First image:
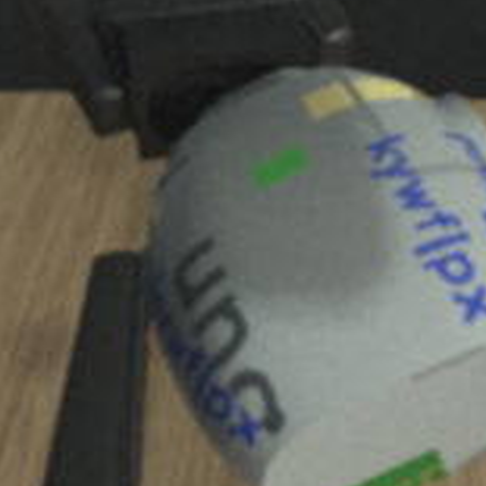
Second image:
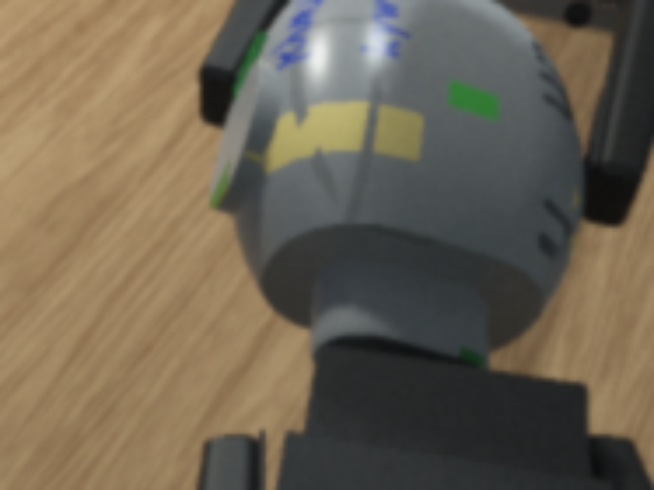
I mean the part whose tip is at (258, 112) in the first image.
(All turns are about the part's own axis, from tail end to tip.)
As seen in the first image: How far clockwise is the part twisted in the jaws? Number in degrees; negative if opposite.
-22

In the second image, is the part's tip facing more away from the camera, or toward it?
toward
